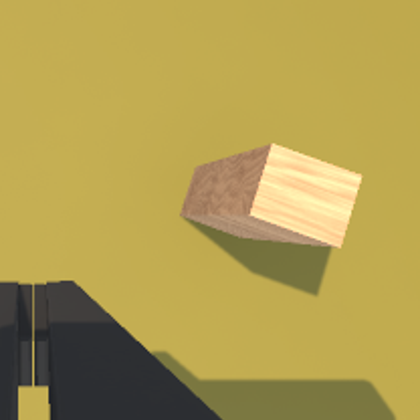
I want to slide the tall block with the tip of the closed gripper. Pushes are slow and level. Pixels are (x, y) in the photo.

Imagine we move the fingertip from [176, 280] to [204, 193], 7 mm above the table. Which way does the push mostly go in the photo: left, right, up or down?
up

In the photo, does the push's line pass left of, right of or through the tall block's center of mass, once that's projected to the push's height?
Left of it

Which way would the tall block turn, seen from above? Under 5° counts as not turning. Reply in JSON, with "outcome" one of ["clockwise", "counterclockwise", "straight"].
{"outcome": "clockwise"}
